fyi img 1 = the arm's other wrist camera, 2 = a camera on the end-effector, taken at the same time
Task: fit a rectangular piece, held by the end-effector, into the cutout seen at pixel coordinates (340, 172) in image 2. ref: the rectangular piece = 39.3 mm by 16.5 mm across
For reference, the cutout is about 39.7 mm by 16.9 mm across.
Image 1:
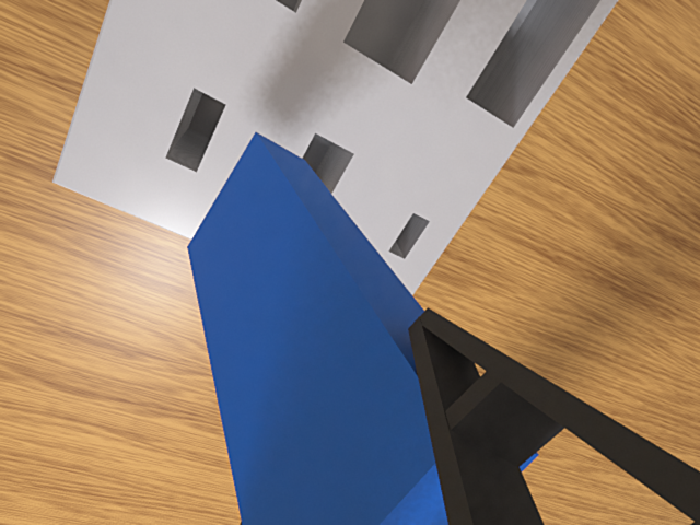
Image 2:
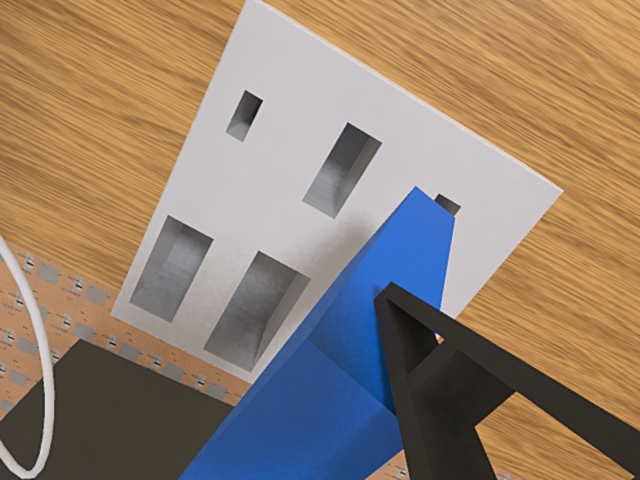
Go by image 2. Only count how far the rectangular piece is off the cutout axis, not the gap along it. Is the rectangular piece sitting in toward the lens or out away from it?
out
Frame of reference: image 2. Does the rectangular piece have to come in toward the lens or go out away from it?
in
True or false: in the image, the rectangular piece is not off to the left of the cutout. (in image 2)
True
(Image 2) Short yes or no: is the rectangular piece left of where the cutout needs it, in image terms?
No
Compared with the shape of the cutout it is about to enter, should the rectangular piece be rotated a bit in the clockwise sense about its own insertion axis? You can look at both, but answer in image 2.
No
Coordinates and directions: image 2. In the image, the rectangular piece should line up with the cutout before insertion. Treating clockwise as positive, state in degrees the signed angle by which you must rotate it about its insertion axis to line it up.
-6°
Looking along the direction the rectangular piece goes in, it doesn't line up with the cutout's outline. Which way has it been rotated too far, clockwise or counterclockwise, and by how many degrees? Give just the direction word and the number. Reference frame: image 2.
clockwise 6
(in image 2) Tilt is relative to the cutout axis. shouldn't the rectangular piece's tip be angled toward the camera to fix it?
yes
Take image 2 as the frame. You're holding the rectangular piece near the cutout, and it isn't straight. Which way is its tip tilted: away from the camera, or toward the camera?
away
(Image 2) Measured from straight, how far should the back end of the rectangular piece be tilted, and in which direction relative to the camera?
7°, away from the camera
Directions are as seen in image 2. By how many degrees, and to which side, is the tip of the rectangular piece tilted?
14° to the right
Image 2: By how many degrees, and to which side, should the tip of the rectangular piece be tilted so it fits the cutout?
14° to the left
